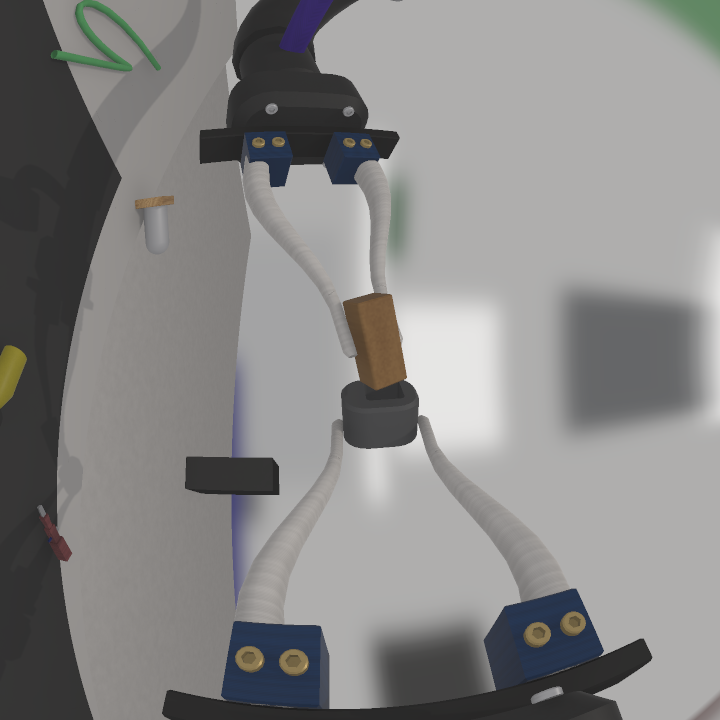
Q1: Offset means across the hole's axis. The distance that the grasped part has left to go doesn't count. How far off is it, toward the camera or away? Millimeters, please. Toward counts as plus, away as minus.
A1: +4.6 mm

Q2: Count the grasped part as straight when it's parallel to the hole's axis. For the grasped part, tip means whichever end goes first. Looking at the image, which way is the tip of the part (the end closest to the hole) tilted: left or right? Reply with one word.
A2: right

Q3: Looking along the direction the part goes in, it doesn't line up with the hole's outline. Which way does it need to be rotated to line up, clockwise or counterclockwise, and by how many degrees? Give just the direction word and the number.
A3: clockwise 21.6

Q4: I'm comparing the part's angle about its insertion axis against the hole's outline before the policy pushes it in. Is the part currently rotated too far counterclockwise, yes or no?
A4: Yes.

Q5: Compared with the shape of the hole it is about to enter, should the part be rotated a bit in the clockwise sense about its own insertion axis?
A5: Yes

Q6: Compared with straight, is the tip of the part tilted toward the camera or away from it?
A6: The tip is tilted 5.0° toward the camera.
